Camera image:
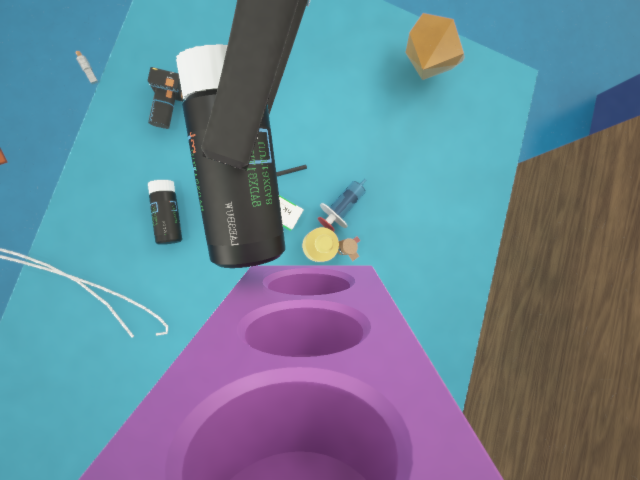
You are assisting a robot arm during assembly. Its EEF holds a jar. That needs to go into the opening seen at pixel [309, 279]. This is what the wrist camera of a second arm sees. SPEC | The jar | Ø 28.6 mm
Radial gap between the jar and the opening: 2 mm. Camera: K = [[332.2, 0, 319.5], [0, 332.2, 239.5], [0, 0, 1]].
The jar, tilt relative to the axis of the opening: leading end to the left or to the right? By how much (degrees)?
6° right

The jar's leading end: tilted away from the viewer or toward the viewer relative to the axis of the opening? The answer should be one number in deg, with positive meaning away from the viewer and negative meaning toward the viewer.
2

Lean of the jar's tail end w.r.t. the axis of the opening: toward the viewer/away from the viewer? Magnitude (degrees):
2° toward

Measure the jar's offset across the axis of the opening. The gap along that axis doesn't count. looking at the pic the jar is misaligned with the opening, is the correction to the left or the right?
to the right

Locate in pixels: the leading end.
x=249, y=258

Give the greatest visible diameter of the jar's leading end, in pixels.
65

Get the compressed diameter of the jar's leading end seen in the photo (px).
16

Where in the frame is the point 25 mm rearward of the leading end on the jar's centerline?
x=239, y=192

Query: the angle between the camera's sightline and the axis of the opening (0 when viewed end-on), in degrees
73

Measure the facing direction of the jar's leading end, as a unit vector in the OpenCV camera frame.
[0.10, 0.97, 0.22]

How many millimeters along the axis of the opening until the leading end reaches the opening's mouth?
10 mm

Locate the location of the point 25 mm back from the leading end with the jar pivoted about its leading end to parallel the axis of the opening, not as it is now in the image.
x=246, y=192

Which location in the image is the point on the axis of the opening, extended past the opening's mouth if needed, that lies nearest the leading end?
x=309, y=256

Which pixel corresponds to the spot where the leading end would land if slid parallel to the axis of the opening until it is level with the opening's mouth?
x=250, y=282

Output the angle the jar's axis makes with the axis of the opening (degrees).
6

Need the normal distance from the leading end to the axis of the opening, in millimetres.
23
